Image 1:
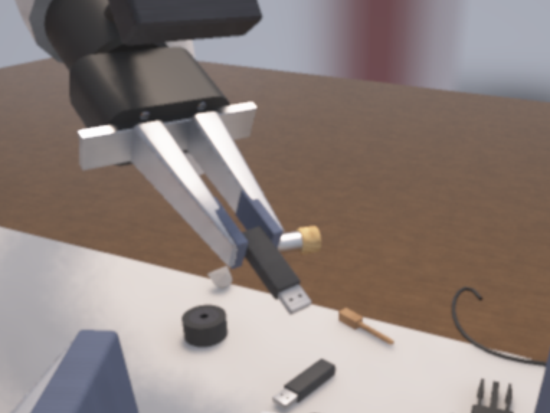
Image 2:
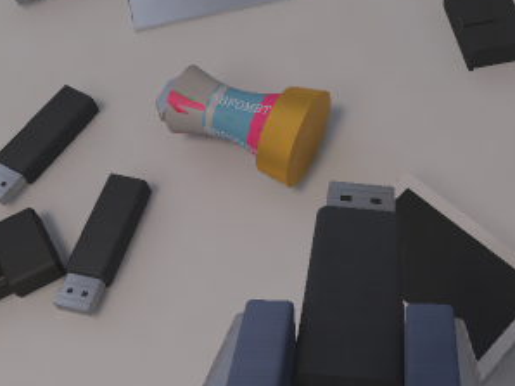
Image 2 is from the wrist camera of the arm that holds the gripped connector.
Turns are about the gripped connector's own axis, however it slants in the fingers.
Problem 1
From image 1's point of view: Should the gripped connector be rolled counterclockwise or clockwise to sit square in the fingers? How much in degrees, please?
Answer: Clockwise, 5°
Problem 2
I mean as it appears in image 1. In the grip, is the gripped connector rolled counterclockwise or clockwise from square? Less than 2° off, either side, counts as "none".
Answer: Counterclockwise
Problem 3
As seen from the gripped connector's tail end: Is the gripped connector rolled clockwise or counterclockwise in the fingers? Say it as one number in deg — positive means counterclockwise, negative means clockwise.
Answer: -5
